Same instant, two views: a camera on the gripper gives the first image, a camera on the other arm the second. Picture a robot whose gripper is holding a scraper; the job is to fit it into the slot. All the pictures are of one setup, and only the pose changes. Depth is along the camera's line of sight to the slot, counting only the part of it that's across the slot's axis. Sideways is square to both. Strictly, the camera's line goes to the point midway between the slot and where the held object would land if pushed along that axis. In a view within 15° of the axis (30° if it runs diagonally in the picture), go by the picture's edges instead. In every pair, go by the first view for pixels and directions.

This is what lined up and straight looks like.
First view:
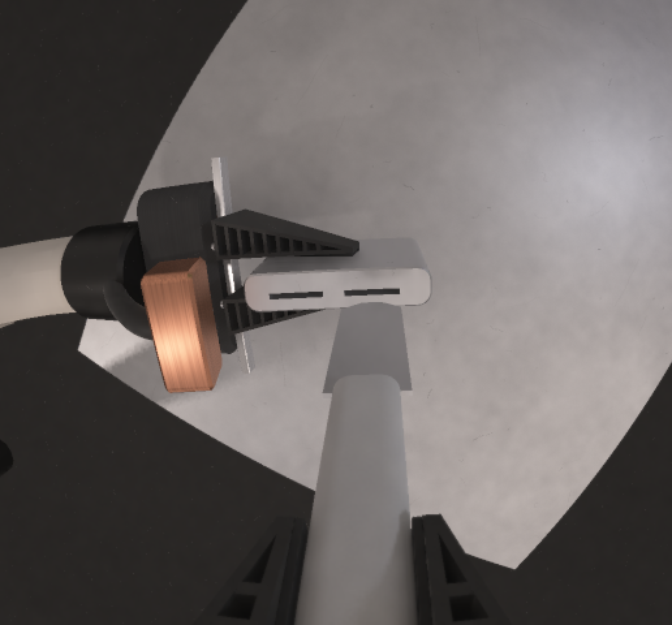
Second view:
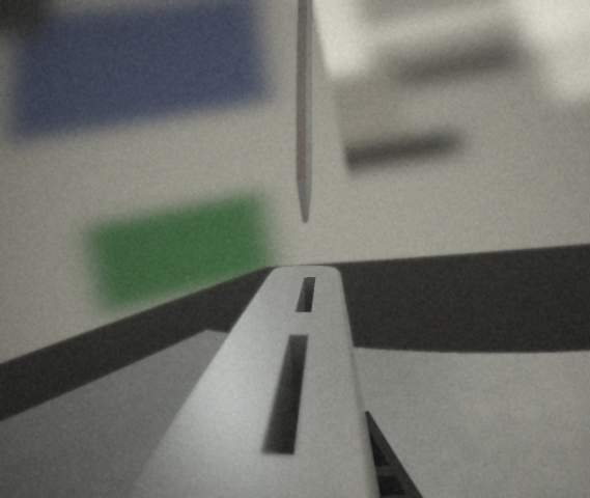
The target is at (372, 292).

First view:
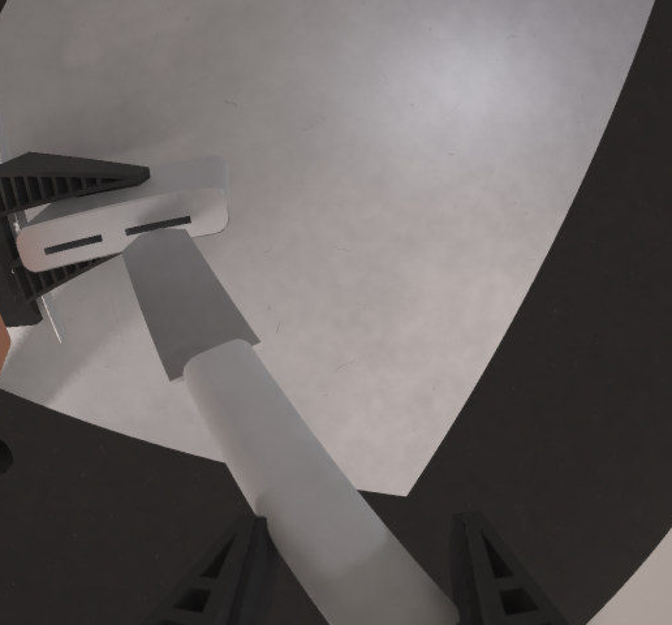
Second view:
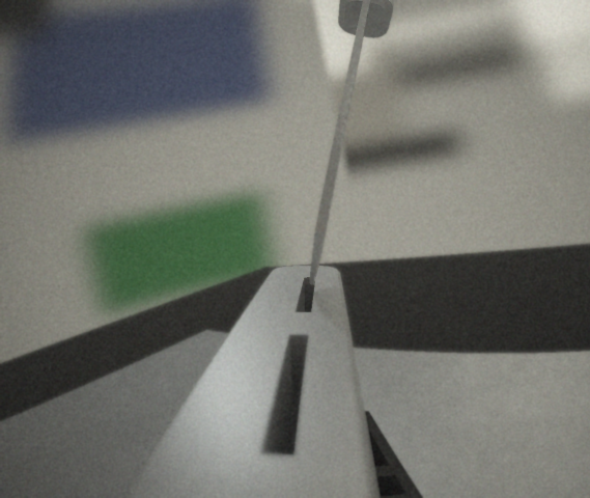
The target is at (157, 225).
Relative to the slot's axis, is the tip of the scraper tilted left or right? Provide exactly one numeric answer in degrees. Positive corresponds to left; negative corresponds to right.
22
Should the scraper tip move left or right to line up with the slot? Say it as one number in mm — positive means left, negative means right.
-2
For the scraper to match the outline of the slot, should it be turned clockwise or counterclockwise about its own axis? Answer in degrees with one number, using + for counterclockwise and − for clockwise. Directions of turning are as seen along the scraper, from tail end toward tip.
0
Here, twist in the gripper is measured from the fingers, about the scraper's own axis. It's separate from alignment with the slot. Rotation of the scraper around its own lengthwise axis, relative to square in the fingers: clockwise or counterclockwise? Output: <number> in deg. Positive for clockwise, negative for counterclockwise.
8
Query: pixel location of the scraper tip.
(149, 232)
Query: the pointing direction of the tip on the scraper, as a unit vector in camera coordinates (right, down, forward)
[-0.60, -0.57, 0.56]
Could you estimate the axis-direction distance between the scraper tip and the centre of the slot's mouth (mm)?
3 mm

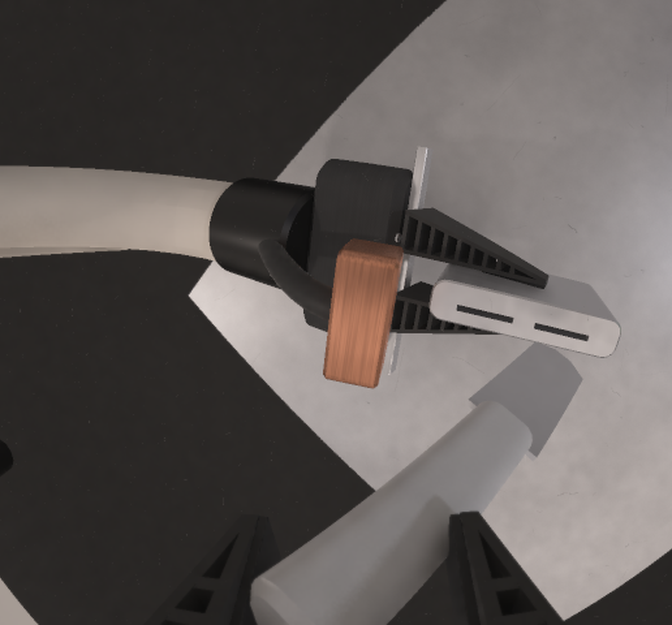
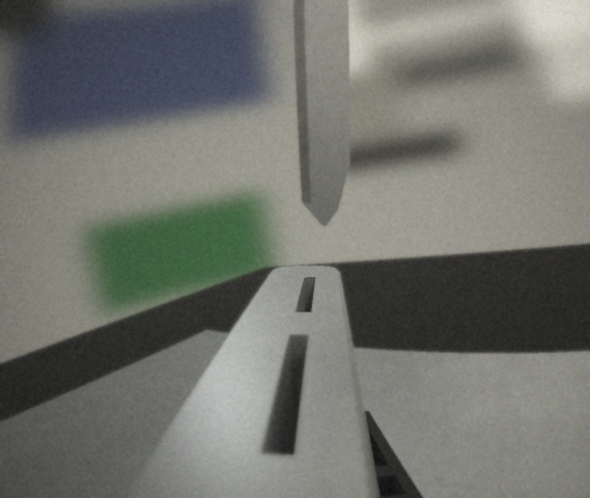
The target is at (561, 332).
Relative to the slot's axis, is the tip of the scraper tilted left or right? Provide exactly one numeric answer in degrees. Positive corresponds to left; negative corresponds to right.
-17
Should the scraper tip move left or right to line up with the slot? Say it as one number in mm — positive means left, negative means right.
-3
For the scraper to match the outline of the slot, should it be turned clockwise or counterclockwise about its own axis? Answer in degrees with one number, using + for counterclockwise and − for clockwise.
19
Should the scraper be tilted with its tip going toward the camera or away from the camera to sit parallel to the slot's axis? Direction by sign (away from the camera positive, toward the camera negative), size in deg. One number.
-12
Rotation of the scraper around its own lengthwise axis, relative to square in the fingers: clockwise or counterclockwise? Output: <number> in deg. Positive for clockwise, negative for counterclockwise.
32
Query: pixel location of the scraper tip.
(562, 356)
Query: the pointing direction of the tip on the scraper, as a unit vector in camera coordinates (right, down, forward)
[0.59, -0.18, 0.79]
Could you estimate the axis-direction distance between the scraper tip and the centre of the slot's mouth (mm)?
15 mm

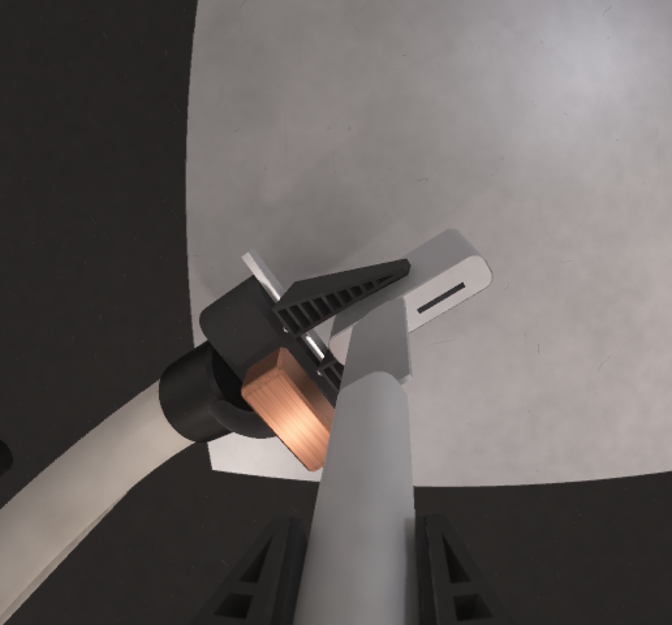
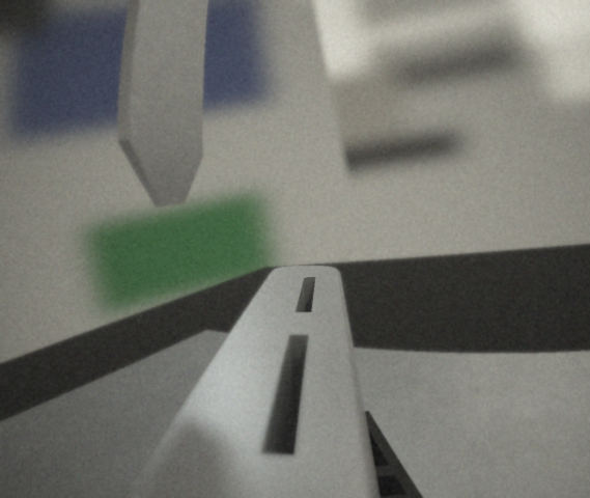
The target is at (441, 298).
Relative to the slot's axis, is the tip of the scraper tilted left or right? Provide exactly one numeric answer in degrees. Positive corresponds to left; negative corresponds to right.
-1
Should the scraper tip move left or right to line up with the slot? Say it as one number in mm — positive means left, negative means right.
-28
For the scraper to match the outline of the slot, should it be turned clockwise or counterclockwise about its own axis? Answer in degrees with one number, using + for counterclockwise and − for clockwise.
0
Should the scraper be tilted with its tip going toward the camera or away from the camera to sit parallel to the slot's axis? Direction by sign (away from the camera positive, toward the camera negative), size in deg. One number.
-1
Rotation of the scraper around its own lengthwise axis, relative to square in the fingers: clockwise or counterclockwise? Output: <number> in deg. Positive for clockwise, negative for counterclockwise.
-30
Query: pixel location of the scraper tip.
(379, 307)
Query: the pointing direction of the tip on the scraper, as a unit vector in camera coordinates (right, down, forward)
[0.02, -0.35, 0.94]
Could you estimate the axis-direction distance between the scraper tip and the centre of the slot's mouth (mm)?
19 mm

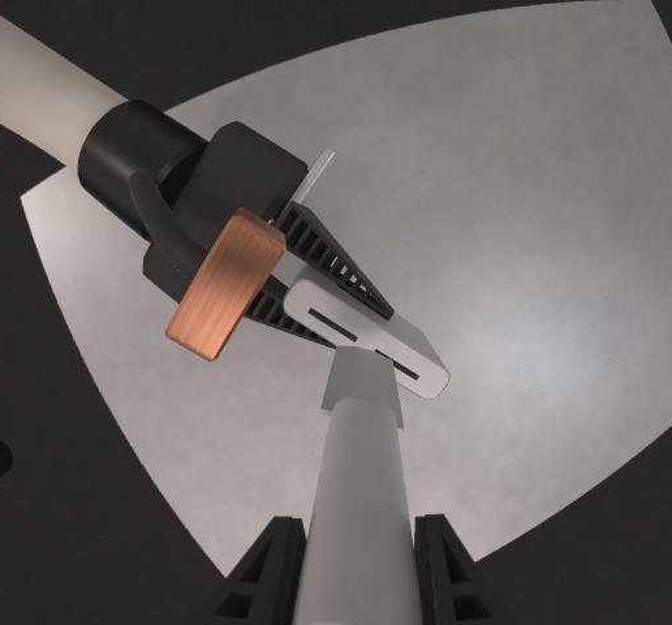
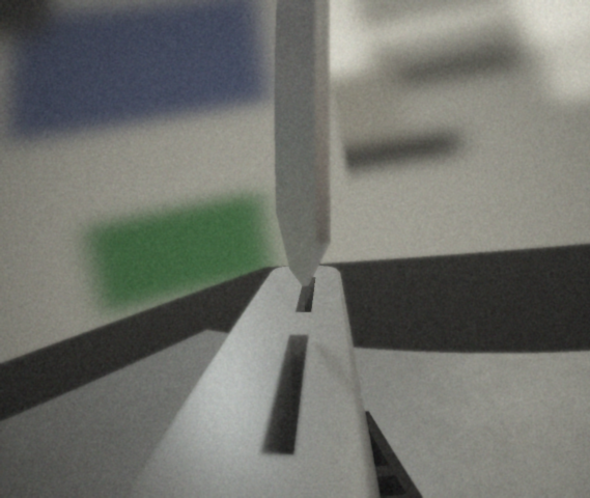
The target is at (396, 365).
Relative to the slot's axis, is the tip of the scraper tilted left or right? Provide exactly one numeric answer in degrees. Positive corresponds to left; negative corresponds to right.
-3
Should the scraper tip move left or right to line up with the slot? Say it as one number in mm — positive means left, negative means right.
-12
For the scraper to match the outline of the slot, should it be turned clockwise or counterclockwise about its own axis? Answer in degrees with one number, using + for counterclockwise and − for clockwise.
-19
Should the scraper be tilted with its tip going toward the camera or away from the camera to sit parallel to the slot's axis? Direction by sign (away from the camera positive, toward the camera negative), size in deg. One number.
-4
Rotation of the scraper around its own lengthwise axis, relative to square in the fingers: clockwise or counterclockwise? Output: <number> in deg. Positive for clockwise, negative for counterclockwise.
19
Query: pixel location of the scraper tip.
(364, 349)
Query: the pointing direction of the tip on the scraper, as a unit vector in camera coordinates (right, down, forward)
[-0.02, -0.20, 0.98]
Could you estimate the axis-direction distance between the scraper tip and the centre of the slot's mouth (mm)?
8 mm
